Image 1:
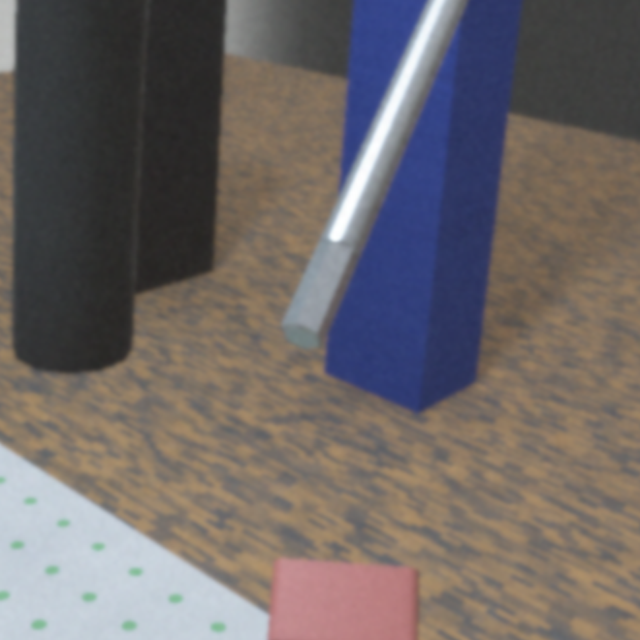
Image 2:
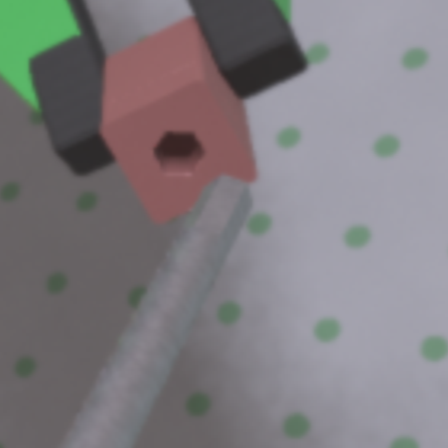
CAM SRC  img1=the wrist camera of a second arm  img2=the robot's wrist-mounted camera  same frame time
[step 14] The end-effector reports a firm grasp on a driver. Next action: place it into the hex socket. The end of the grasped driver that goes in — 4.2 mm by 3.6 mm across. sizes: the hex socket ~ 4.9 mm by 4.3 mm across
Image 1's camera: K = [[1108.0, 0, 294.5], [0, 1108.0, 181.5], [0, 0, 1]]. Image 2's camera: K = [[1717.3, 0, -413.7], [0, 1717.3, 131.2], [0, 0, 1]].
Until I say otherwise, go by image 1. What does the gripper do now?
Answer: Swing the driver's tail end 17° to the left, pivoting on its tip. Roll it 14° anticlockwise, as seen from its tail end. Move the driver 5.1 mm to the right and 1.7 mm away from the viewer. Then push it straight in.
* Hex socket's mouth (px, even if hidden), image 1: (345, 590)
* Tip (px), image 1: (300, 338)
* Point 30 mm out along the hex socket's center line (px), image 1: (359, 277)
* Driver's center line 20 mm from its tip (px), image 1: (371, 175)
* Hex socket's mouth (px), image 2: (178, 153)
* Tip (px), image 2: (229, 194)
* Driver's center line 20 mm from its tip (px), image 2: (167, 311)
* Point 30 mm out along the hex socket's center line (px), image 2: (187, 275)
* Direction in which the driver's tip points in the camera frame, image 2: [0.52, -0.42, 0.75]
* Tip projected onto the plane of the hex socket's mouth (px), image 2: (218, 114)
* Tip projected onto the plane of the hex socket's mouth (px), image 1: (280, 577)
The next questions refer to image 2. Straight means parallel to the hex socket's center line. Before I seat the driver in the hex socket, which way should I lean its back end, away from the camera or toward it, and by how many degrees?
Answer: Toward the camera, by 5 degrees.
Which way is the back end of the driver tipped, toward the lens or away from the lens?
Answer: Away from the lens
